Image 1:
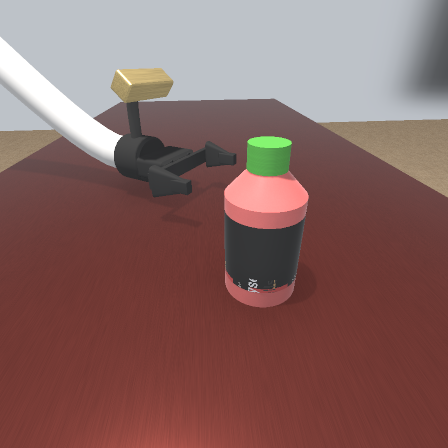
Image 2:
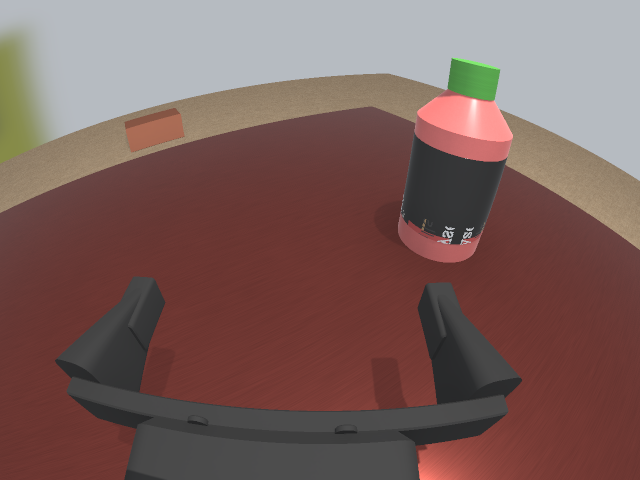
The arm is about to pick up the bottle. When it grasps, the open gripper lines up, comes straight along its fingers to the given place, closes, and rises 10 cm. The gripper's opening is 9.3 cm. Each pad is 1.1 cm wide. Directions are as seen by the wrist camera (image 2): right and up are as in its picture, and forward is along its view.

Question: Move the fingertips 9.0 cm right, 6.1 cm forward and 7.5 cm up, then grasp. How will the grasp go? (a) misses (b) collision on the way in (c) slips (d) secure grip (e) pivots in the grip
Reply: d

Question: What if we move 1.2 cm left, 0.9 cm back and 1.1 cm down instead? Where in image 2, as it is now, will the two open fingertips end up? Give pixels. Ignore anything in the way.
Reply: (123, 323) and (391, 336)

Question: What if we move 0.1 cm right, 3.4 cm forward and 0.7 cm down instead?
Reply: (197, 294) and (399, 297)

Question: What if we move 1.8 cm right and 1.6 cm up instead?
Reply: (204, 248) and (467, 251)
